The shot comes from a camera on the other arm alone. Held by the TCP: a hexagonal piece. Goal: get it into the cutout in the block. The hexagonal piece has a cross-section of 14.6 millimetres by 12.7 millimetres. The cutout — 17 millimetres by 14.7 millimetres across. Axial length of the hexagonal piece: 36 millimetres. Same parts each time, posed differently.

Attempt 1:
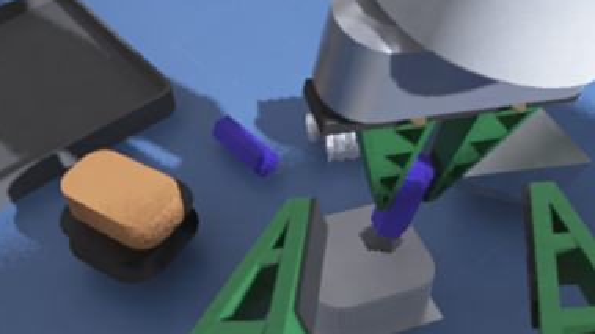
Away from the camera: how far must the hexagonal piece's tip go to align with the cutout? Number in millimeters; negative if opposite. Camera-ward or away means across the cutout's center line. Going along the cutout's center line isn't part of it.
0.7
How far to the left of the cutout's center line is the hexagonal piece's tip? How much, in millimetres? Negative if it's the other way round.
-2.0
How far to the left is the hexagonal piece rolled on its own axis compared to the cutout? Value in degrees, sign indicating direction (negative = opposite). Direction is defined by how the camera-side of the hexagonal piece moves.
0
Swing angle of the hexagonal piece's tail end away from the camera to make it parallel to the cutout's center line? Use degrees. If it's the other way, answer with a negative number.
9
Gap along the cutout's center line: 7.7 mm

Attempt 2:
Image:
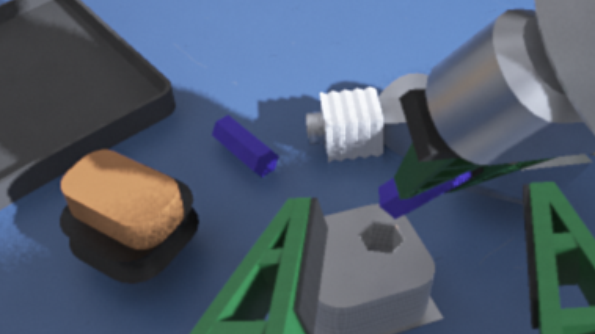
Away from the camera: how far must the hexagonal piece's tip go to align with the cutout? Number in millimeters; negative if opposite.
4.7
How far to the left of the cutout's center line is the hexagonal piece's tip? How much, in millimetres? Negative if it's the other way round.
-2.6
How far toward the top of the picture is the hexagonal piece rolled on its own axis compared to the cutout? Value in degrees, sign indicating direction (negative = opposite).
14
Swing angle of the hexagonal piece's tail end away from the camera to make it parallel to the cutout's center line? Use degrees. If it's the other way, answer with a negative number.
20
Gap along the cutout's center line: 23.9 mm

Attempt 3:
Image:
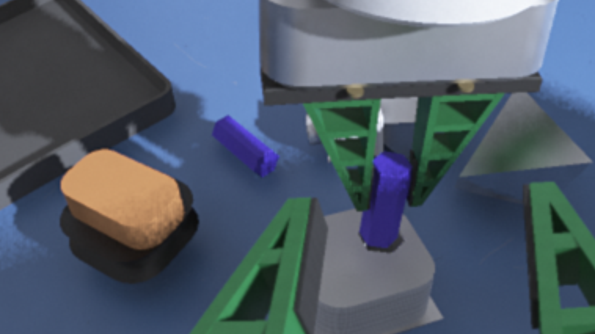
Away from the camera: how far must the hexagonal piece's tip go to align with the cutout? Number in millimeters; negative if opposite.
0.9
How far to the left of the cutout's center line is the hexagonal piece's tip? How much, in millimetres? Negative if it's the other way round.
1.5
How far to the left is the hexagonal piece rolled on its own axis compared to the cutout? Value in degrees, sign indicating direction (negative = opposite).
-3
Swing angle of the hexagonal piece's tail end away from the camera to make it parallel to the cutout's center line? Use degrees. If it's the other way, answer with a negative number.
0
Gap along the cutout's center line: 1.6 mm

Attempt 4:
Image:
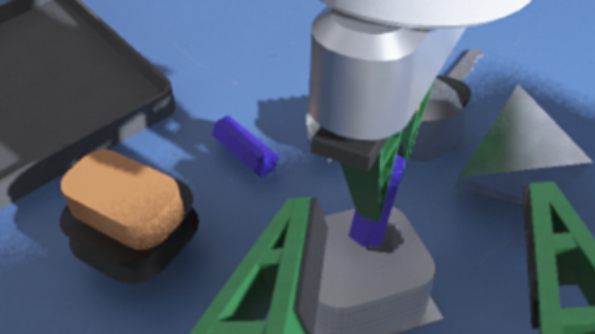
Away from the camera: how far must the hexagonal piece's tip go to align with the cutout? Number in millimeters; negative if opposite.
1.2
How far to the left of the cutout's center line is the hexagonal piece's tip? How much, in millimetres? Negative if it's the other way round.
6.0
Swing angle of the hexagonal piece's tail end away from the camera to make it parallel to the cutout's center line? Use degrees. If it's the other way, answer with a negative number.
-4
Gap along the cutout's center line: 1.1 mm

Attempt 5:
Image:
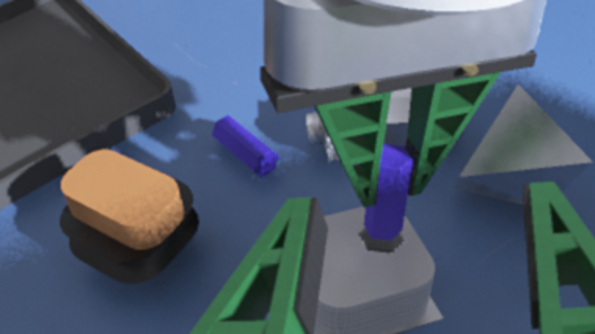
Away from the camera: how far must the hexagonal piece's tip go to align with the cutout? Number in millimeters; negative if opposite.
0.0
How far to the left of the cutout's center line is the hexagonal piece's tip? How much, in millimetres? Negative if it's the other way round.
0.0
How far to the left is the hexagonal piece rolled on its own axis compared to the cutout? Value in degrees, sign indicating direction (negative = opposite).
0
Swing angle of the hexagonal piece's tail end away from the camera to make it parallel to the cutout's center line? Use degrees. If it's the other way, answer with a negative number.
0
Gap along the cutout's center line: 4.6 mm

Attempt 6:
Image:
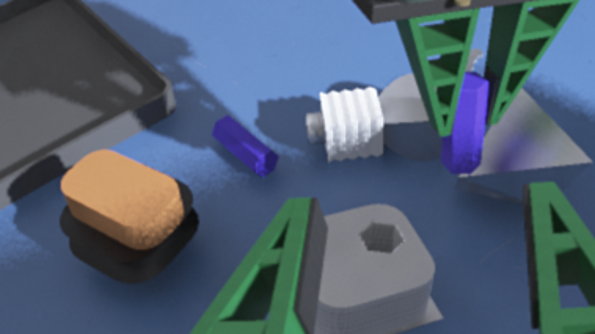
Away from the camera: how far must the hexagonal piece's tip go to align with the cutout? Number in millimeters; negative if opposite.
-13.8
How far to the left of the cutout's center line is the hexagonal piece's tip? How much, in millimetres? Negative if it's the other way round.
-24.5
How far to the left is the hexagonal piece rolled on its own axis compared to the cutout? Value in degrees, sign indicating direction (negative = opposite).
-1
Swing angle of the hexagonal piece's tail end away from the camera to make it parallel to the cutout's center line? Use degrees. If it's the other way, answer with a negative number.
-2
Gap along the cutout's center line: 29.9 mm
